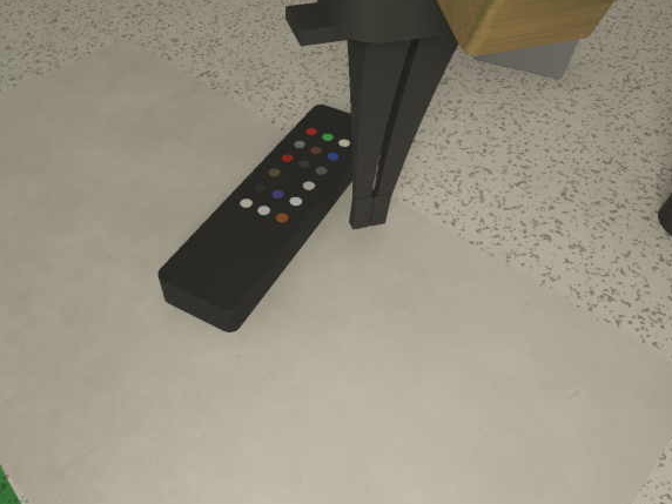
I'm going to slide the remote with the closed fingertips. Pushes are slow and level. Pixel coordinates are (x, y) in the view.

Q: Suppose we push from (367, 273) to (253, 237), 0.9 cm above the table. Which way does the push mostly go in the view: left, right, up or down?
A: left

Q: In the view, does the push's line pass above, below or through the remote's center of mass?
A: Below it

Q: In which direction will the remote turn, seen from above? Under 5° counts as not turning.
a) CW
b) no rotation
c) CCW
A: a
